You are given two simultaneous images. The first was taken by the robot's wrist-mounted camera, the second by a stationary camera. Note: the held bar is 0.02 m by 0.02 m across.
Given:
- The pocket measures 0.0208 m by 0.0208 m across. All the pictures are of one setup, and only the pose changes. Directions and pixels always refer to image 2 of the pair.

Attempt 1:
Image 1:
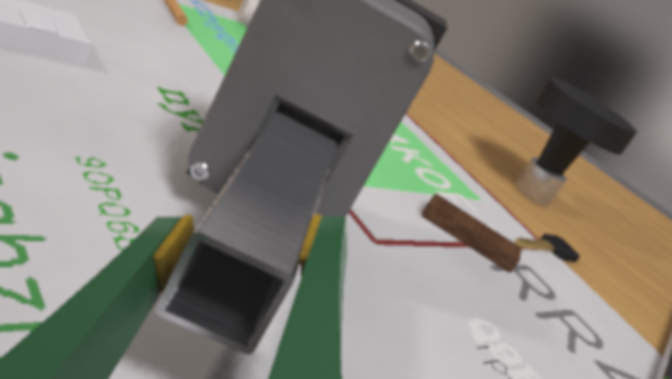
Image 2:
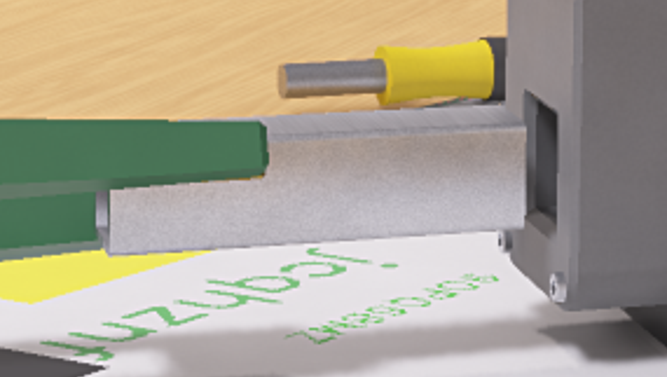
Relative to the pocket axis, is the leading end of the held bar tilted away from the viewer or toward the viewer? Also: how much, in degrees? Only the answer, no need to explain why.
0 degrees
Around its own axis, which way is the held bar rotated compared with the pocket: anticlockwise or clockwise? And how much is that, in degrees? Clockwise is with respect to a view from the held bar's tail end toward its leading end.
0 degrees
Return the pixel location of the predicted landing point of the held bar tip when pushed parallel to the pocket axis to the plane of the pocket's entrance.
(539, 164)
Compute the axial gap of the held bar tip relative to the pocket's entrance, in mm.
5.2

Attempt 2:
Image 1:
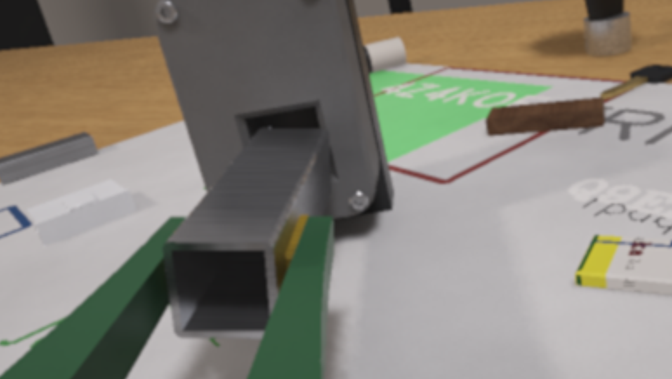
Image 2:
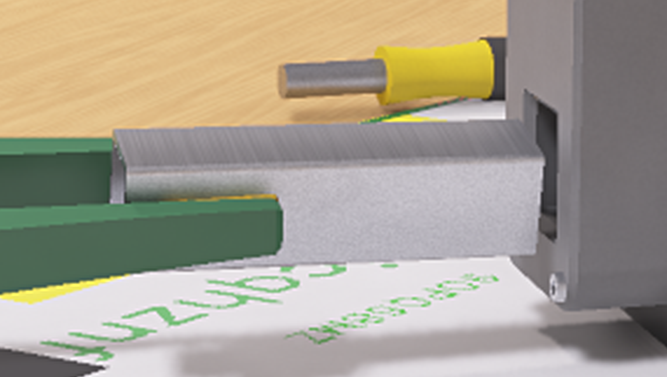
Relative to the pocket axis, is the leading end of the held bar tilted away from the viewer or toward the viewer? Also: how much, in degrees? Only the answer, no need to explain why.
0 degrees
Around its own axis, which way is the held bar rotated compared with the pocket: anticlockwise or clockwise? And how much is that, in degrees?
10 degrees clockwise
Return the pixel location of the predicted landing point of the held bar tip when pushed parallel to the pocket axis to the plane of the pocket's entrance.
(542, 185)
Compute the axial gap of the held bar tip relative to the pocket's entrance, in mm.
2.9

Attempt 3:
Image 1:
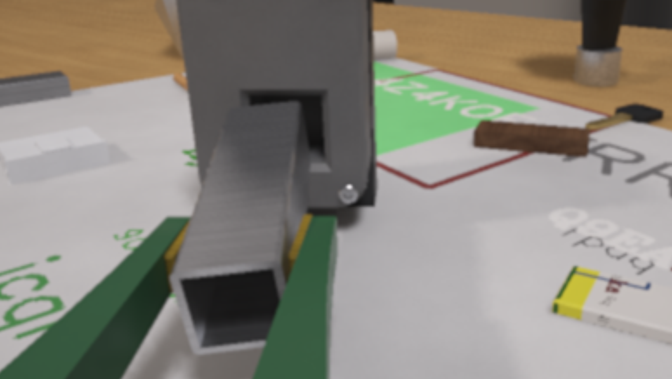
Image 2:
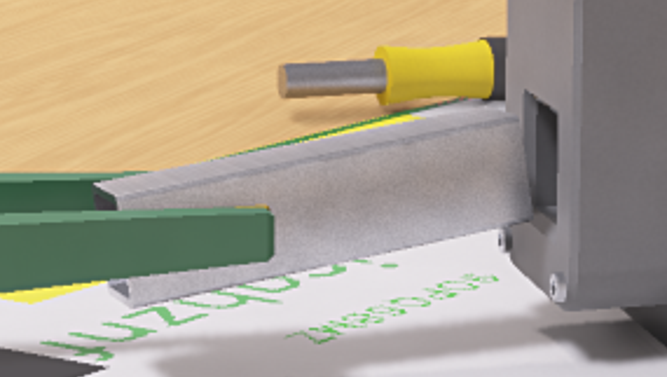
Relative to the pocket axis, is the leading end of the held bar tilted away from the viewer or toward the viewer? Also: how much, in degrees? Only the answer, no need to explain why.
4 degrees away
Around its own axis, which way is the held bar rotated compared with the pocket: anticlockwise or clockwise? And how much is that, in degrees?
4 degrees anticlockwise
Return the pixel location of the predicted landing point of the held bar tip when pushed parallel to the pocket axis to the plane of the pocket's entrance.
(534, 161)
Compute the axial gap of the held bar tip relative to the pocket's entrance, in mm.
5.0

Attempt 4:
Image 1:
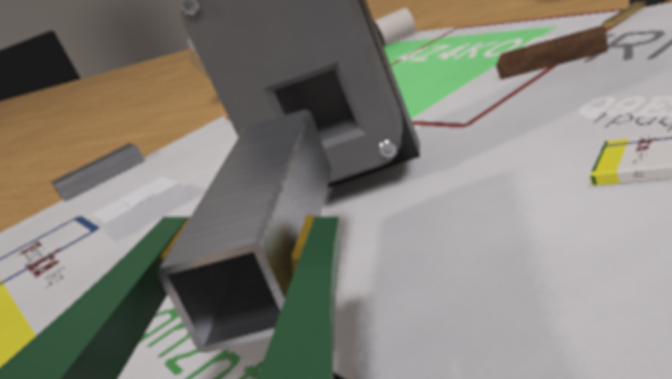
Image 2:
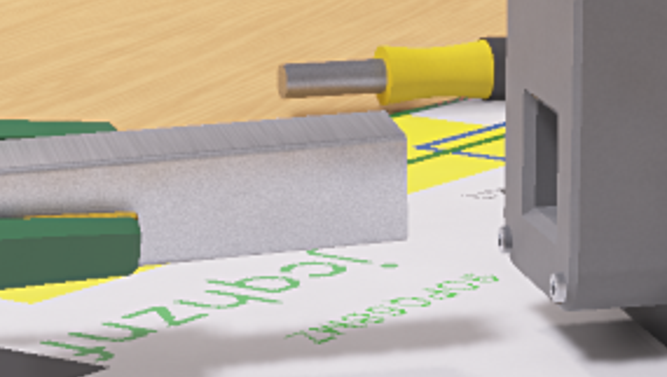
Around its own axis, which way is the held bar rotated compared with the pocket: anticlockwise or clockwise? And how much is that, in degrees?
4 degrees clockwise
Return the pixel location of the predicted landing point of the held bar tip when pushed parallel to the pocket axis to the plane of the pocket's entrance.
(531, 167)
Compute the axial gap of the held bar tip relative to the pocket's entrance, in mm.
25.3

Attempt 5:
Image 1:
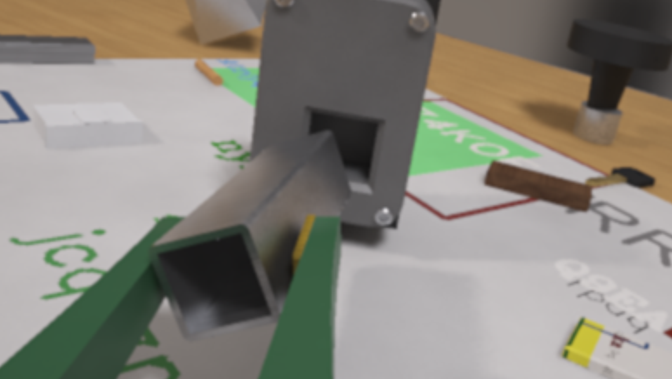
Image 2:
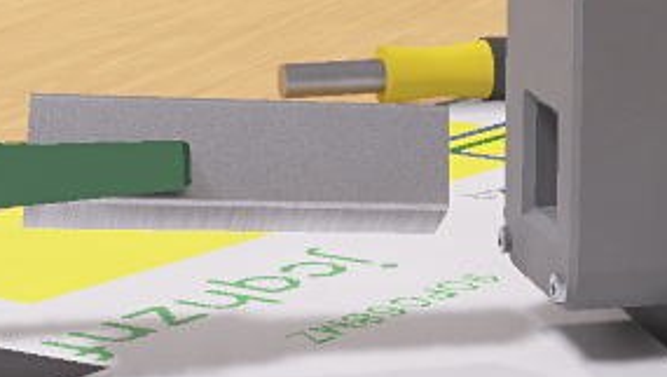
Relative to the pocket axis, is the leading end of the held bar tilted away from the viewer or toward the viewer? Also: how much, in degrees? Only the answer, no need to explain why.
5 degrees toward
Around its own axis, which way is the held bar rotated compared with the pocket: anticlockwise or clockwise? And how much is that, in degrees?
27 degrees anticlockwise
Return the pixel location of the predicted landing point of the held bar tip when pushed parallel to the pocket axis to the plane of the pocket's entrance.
(530, 165)
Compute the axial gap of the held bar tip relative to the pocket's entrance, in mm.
16.6

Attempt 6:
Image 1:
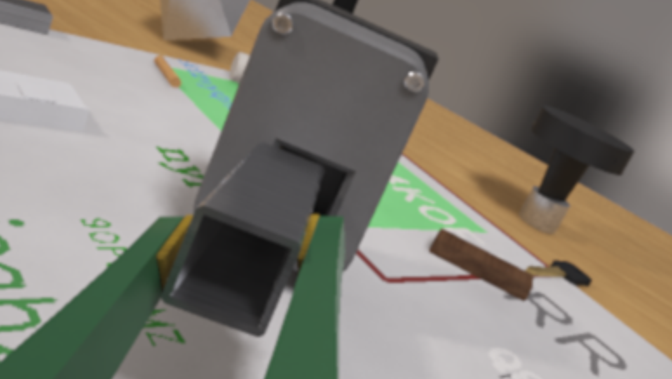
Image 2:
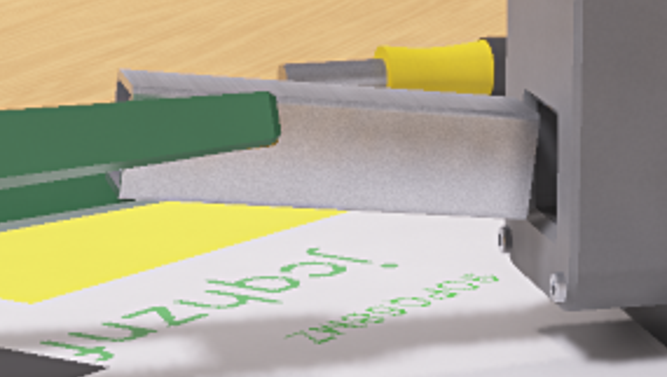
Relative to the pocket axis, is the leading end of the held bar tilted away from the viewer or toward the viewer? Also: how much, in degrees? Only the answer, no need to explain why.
1 degree away
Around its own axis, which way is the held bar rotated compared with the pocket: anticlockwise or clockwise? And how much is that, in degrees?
0 degrees
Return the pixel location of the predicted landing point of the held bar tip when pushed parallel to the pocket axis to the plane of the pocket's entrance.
(531, 157)
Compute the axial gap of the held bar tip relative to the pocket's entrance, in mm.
2.2
